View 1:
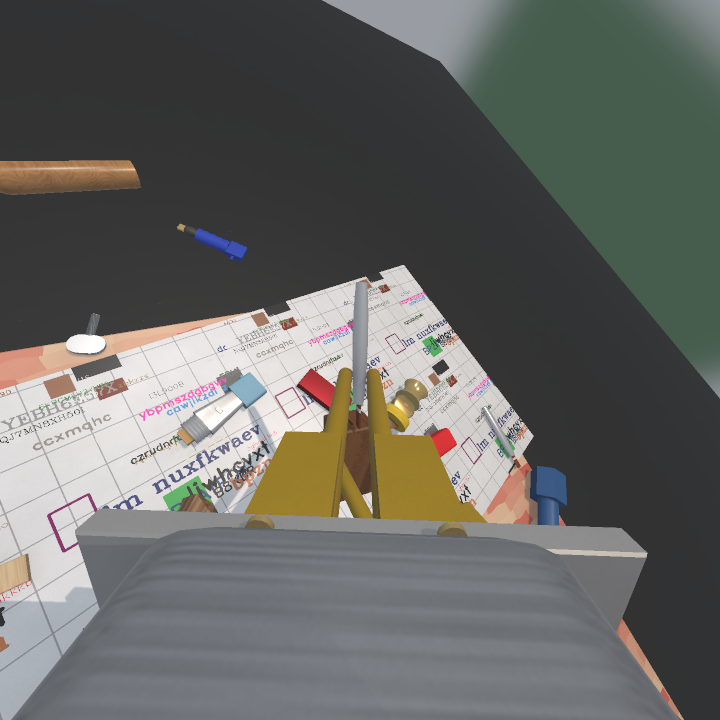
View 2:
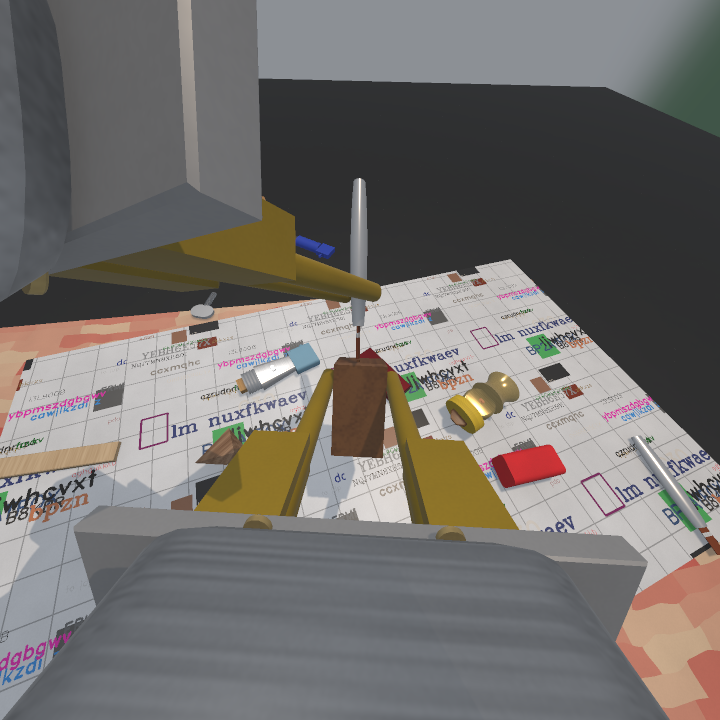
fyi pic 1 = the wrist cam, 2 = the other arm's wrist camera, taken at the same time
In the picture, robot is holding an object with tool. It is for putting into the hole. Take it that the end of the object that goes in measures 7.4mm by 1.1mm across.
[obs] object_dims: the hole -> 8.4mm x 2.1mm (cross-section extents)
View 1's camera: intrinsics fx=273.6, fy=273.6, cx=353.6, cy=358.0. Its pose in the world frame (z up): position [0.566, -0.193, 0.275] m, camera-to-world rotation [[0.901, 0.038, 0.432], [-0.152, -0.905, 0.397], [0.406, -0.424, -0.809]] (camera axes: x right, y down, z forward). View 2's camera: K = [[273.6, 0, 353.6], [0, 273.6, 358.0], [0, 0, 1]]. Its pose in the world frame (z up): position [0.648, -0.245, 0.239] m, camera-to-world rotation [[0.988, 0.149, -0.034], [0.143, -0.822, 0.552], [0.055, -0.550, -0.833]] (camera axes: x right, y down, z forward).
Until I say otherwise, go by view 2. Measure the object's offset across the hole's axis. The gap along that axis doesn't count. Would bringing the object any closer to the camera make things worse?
Yes
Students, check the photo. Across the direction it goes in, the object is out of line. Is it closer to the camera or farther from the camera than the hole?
Closer
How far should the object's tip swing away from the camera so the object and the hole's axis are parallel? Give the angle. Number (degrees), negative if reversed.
1
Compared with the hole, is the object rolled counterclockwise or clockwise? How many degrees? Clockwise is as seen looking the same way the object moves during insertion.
Unclear from this view: somewhere between 37° clockwise and 3° clockwise. I'd look again from closer, or from another side.
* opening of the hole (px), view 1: (350, 422)
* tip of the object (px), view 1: (357, 426)
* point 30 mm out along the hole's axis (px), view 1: (352, 380)
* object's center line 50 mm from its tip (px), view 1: (359, 350)
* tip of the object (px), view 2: (357, 358)
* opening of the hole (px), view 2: (358, 361)
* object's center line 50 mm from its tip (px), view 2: (358, 262)
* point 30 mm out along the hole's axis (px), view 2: (360, 308)
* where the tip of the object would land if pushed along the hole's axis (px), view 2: (357, 363)
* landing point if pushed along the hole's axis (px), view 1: (357, 430)
